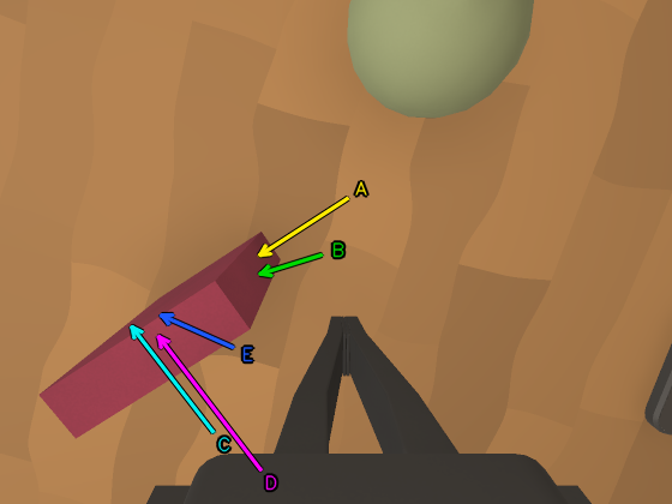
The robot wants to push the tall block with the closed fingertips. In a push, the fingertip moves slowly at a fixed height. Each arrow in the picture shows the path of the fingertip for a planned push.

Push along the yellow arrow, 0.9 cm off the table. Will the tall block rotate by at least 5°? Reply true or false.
false
